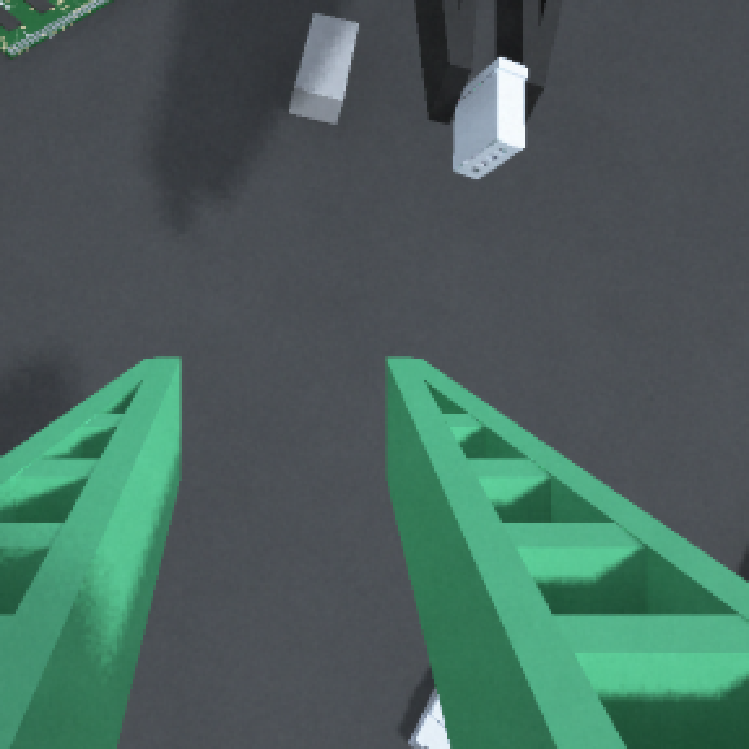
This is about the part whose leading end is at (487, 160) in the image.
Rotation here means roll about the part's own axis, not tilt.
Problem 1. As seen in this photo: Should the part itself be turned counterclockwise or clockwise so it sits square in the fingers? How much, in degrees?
Counterclockwise, 17.4°

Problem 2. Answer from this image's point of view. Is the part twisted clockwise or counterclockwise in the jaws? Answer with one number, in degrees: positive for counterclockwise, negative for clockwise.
-17.4

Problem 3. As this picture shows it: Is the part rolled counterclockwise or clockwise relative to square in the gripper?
Clockwise

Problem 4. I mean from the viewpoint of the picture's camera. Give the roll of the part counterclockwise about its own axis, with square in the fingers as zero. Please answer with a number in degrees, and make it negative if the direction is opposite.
-17.4
